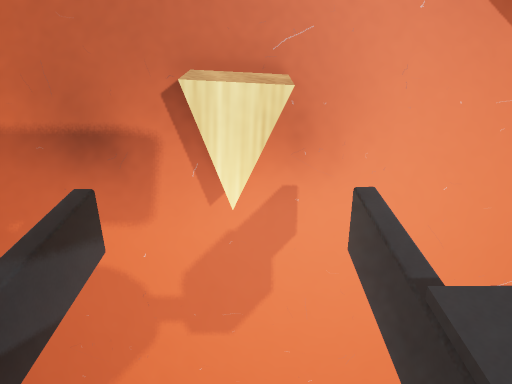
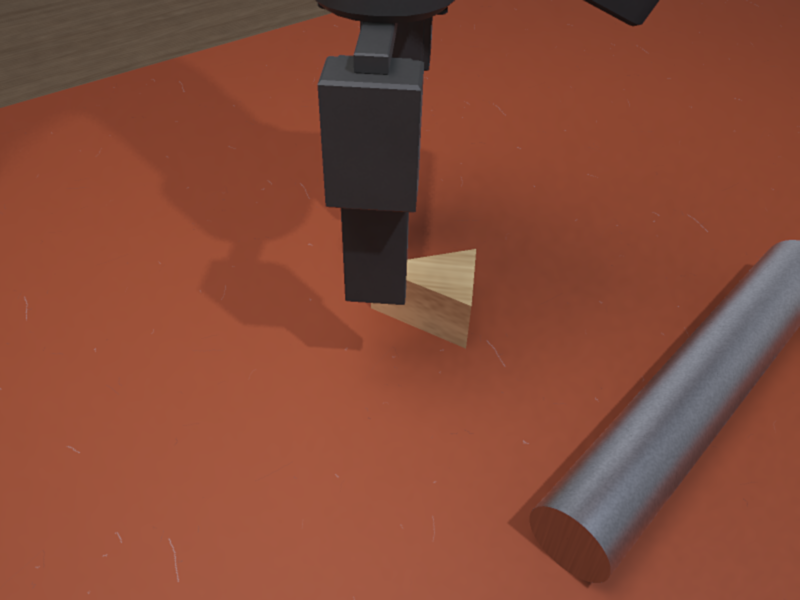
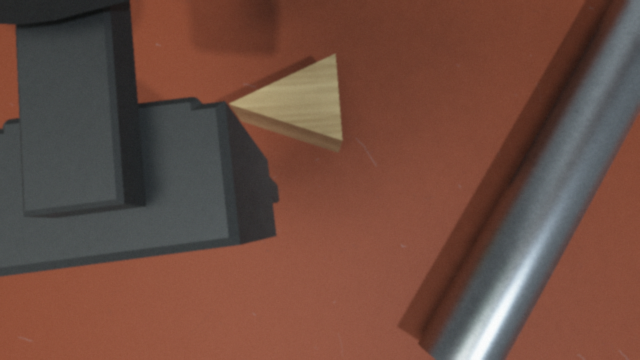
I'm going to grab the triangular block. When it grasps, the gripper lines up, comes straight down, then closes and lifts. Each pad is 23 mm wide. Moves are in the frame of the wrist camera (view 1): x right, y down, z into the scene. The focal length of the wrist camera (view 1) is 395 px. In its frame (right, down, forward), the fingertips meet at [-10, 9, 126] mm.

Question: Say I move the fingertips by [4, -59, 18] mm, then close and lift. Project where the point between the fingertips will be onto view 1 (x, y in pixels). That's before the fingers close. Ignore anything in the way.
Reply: [240, 55]

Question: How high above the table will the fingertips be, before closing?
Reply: 8 mm

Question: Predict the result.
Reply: It's held firmly, and lifts cleanly.
